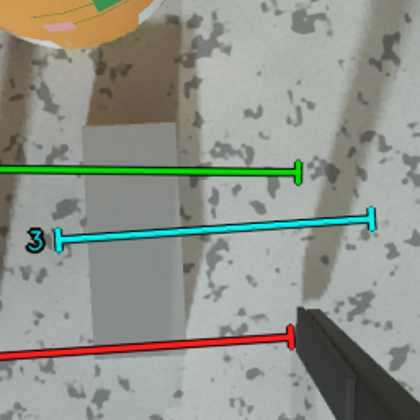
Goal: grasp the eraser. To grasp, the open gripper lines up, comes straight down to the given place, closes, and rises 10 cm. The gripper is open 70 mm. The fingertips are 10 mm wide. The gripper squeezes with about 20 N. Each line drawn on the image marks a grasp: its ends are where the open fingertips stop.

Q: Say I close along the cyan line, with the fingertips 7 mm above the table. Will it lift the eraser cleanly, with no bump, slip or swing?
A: Yes.
